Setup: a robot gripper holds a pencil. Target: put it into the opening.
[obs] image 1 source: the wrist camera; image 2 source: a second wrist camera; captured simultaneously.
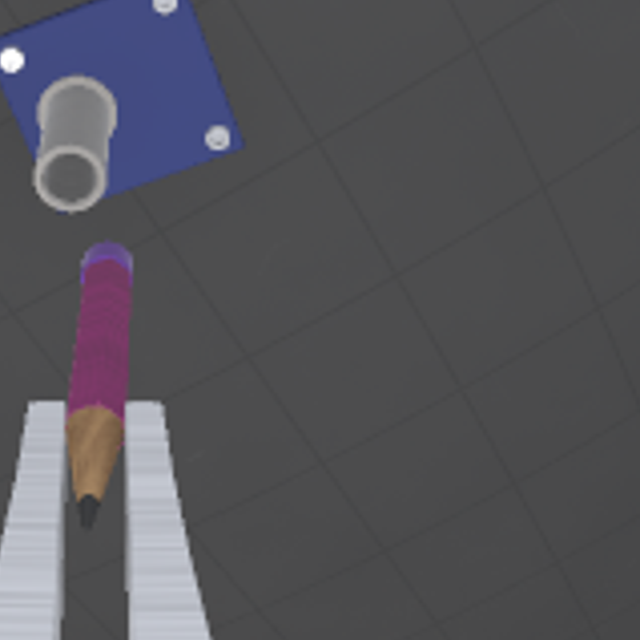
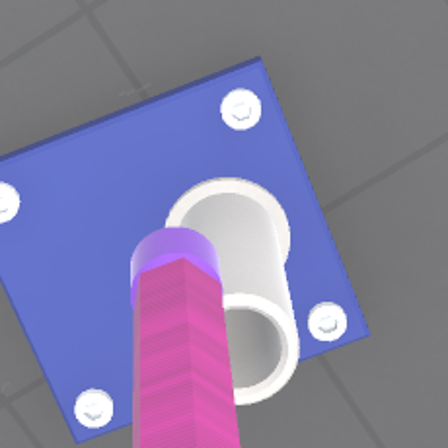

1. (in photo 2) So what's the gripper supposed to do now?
Swing the pencil's rear end 4° toward the camera, pivoting on its leading end. Move the pencil 7 mm right and 16 mm away from the camera. Then push it straight in.
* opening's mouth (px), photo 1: (70, 179)
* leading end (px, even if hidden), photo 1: (108, 263)
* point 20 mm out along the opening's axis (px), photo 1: (65, 222)
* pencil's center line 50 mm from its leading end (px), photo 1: (98, 387)
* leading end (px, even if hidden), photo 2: (174, 263)
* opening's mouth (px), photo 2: (238, 351)
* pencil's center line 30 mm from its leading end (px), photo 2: (182, 404)
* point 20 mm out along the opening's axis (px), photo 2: (247, 430)
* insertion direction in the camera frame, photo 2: [-0.02, -0.24, 0.97]
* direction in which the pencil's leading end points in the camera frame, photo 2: [-0.04, -0.31, 0.95]
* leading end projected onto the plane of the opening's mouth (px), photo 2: (174, 237)
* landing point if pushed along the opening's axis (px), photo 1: (108, 244)
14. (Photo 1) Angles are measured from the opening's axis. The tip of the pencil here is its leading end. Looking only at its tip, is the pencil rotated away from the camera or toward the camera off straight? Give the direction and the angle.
Away from the camera, 4°
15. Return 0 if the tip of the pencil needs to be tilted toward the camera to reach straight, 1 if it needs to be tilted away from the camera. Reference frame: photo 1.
0
